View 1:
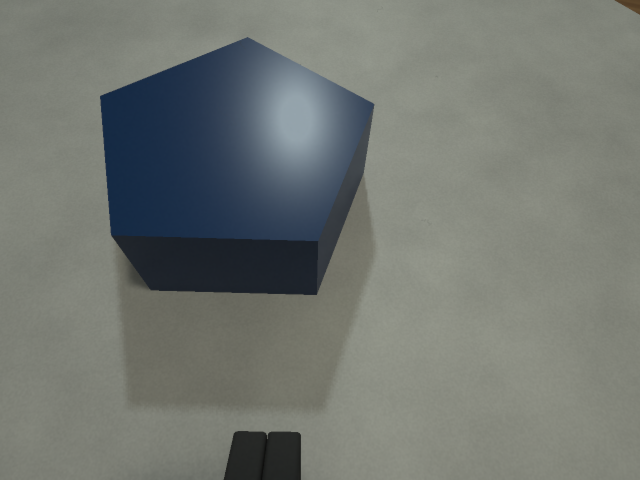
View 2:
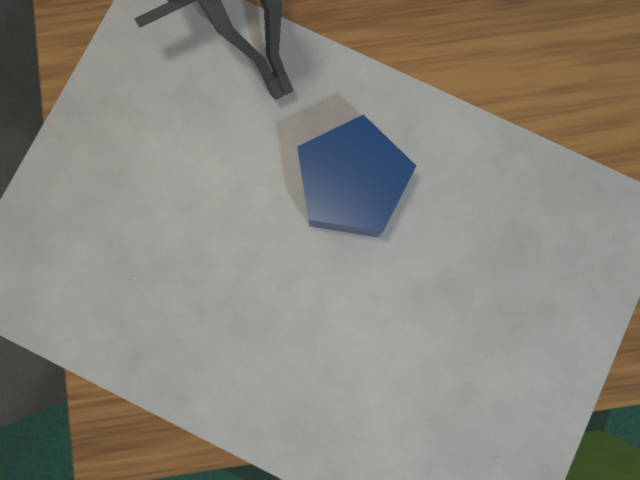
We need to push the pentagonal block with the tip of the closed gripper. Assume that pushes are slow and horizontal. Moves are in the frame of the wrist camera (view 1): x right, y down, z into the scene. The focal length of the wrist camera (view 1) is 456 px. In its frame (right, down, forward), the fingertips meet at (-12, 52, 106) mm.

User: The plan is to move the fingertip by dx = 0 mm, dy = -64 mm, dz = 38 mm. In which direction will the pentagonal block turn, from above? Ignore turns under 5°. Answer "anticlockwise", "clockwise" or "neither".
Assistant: anticlockwise

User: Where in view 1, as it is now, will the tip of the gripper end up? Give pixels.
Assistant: (281, 201)

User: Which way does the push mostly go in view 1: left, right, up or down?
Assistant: up

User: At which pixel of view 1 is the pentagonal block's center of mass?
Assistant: (239, 169)

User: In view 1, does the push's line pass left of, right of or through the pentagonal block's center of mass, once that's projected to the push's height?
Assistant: Right of it
